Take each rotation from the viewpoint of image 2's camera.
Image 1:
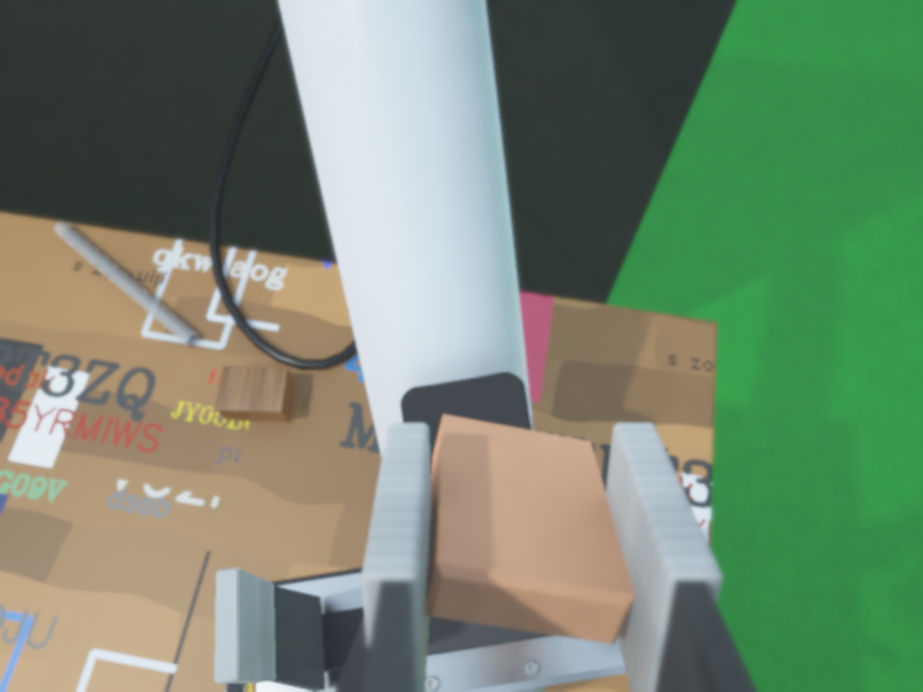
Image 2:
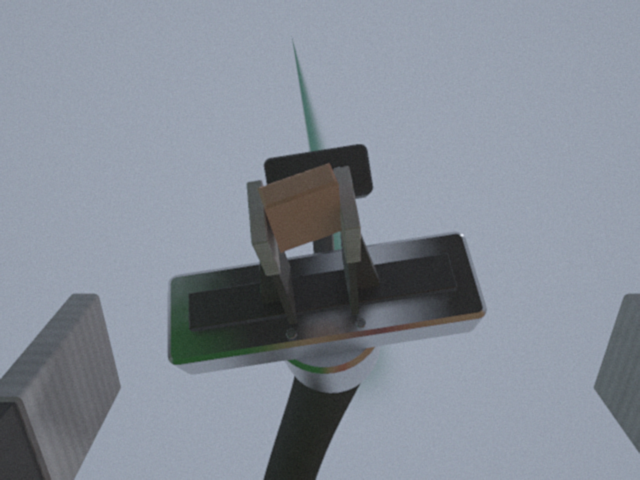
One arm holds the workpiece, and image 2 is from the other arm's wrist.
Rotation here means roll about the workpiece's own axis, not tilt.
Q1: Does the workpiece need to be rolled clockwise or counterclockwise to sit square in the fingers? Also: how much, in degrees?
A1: clockwise, 12 deg
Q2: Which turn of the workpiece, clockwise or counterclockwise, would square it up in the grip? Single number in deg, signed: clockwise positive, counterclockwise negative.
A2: 12
